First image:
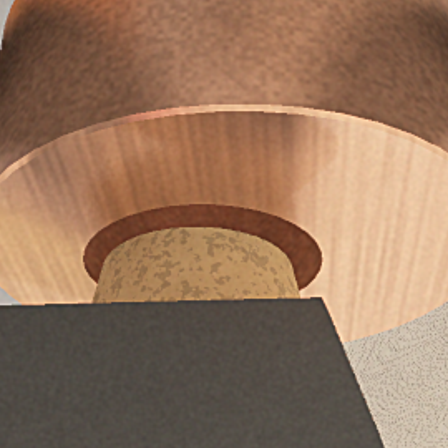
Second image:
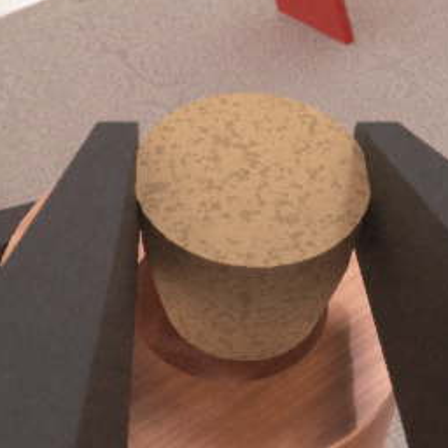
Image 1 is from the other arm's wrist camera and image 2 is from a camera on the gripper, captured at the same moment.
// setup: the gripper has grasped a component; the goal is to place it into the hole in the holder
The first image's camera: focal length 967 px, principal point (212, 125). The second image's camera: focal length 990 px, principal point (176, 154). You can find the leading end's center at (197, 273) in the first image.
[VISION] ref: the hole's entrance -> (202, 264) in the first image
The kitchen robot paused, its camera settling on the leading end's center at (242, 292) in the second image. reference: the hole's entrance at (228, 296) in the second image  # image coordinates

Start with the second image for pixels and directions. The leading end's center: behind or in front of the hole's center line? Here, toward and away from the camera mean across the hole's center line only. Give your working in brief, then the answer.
The second image: leading end at (242, 292), hole at (228, 296)
The first image: leading end at (197, 273), hole at (202, 264)
Let g be the gap along the axis, d the offset away from the second image's camera, and s the offset to the right in the second image
s ≈ 1.9 mm
In the second image it looks 0.7 mm out along the axis: 0.59 g + 0.8 d - 0.01 s = 0.7
In the first image it looks 1.1 mm out along the axis: 0.89 g + 0.27 d + 0.36 s = 1.1
Solving: g = 0.3 mm, d = 0.7 mm
Final answer: behind
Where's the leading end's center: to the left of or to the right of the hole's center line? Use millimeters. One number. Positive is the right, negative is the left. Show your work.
Leading end at (242, 292), hole at (228, 296)
Gap along the axis ≈ 0.3 mm
Pushed straight in, it lands at (241, 293)
Its miss has a component of 13.3 px to the right
Scale that way ≈ 6.94 px/mm
Offset = 13.3 / 6.94 = 1.9 mm
Final answer: 1.9
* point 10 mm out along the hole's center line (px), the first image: (202, 343)
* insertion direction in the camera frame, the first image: [0.00, -0.82, 0.57]
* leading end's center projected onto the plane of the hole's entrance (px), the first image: (197, 271)
